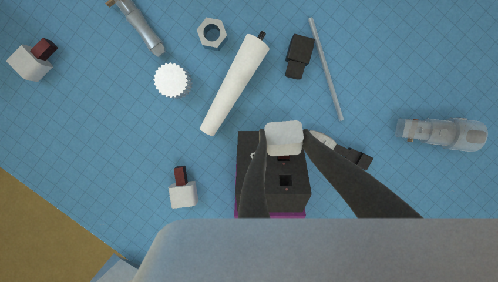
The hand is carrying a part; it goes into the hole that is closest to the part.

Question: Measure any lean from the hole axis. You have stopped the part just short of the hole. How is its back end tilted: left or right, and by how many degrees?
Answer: Left, 4°
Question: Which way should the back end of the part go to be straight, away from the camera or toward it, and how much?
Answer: Away from the camera, 14 degrees.
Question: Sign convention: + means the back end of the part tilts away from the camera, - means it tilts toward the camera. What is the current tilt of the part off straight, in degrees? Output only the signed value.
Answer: -14
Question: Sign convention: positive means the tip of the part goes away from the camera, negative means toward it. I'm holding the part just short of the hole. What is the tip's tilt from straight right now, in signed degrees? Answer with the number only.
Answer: 14
